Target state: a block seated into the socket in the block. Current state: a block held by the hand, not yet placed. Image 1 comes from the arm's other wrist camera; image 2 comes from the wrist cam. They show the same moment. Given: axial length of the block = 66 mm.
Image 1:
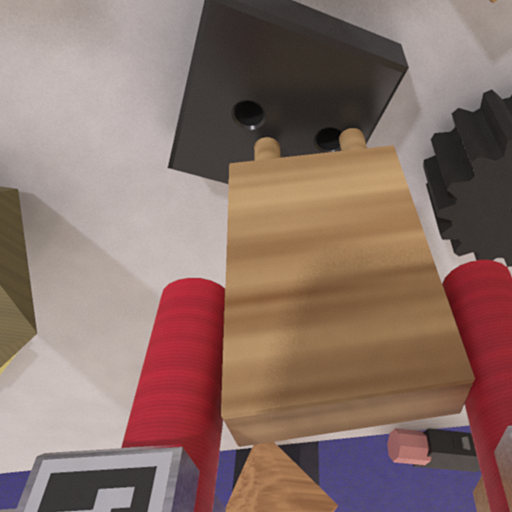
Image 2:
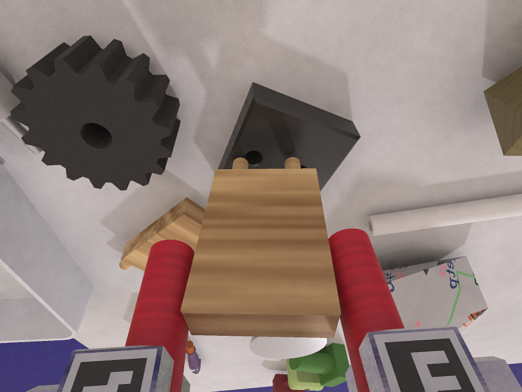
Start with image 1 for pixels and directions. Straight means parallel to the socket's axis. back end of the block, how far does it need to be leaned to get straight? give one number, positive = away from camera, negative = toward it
-2°
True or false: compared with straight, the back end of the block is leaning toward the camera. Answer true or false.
false
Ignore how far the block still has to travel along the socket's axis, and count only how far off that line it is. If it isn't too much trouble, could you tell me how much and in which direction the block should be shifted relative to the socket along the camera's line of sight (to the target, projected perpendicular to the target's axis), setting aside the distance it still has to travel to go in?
2.6 mm toward the camera
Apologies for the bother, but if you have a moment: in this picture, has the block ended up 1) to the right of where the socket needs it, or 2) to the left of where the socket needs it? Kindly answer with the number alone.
1
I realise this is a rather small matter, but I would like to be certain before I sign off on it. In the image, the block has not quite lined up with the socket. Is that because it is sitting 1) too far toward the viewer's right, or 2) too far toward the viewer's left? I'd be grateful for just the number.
1
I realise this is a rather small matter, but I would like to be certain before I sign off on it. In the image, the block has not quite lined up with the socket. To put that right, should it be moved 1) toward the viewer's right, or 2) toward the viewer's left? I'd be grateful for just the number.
2
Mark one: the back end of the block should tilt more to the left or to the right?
left
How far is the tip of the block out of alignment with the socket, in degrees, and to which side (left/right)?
5 degrees, left
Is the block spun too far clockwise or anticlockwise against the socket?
anticlockwise
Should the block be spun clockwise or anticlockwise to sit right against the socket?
clockwise
